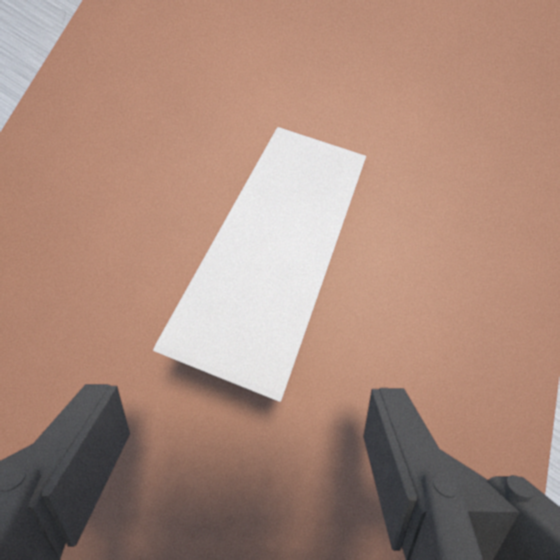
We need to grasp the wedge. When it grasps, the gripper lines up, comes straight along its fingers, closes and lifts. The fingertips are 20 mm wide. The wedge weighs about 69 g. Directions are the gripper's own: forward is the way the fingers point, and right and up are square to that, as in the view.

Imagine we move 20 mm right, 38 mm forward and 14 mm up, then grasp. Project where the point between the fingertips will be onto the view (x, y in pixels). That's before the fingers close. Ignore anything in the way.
(307, 308)

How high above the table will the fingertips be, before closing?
10 mm

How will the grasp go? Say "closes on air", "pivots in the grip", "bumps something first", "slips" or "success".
bumps something first

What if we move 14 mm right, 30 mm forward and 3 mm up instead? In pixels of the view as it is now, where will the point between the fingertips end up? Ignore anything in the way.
(289, 342)

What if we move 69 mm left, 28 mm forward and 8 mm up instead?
(64, 332)

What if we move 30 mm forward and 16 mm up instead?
(252, 314)

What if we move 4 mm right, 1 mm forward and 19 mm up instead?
(256, 361)
